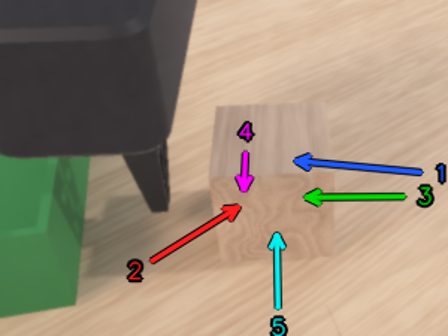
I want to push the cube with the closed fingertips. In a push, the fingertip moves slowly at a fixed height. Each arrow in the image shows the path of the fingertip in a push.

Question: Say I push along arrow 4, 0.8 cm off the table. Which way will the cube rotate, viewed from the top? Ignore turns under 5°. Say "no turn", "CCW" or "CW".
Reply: CCW
